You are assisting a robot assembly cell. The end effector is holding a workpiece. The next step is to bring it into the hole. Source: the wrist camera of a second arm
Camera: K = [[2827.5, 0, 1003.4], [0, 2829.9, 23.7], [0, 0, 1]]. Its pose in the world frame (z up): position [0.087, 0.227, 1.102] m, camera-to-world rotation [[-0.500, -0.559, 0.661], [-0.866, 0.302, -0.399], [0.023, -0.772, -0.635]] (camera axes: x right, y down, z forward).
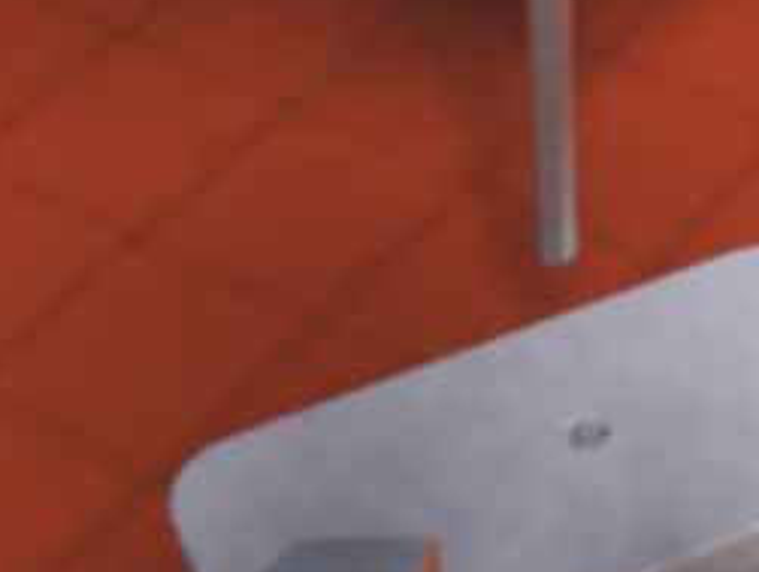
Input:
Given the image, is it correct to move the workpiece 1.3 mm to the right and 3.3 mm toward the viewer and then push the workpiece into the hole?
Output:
Not yet. Tilt the workpiece's tail end 3.4 degrees to the left, pivoting on its leading end. Then make that move, and guide it straight in.
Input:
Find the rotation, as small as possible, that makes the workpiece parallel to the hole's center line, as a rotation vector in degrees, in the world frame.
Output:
[-4, 0, 0]
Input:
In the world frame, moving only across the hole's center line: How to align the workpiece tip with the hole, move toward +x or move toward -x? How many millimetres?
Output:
3.6 mm -x
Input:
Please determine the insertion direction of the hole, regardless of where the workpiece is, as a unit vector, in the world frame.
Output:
[0.00, 0.00, -1.00]
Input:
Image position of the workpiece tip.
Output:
(555, 253)
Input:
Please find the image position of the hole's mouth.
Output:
(587, 431)
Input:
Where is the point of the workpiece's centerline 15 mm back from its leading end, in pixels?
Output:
(551, 132)
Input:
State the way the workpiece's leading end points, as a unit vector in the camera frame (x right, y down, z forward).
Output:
[-0.08, 0.79, 0.61]
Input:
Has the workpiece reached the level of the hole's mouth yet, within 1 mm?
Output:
no
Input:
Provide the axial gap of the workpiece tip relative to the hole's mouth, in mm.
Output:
21.4
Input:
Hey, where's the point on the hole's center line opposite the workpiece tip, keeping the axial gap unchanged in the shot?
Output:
(571, 276)
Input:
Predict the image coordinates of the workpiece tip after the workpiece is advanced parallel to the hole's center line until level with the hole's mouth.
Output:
(571, 408)
